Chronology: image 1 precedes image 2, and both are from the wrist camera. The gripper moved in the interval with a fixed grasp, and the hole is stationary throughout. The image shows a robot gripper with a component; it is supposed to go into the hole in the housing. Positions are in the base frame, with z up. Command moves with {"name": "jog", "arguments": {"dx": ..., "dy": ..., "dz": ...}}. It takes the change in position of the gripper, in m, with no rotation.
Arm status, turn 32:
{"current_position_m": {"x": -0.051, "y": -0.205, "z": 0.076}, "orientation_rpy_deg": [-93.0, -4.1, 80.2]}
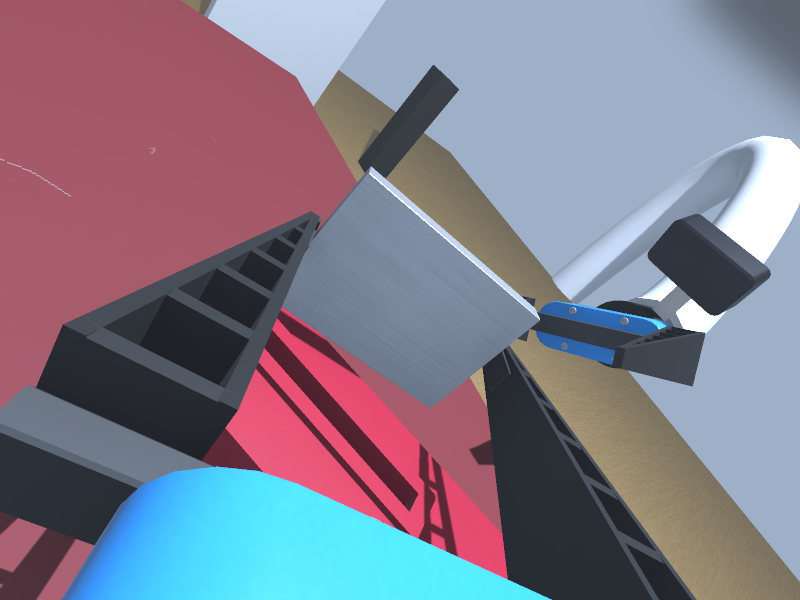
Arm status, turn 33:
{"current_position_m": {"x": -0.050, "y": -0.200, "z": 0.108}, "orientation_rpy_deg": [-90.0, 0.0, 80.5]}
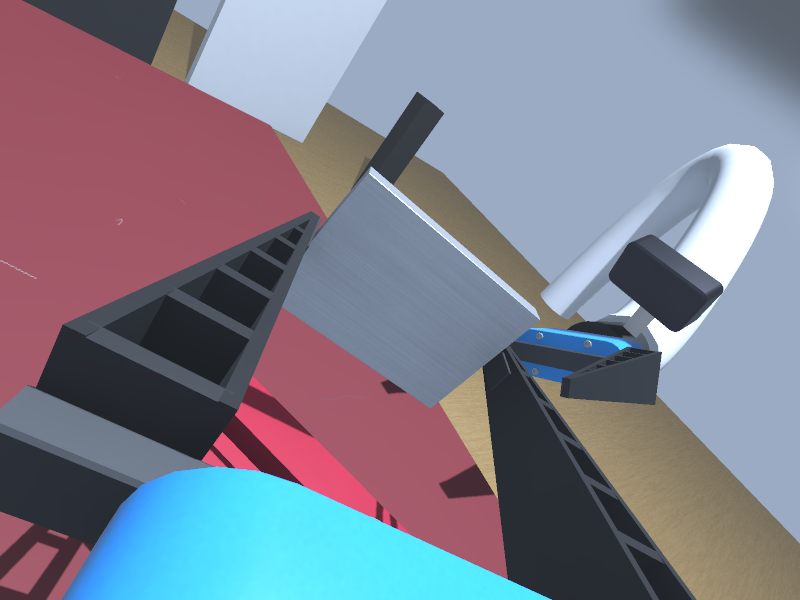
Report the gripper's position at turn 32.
{"x": -0.051, "y": -0.205, "z": 0.076}
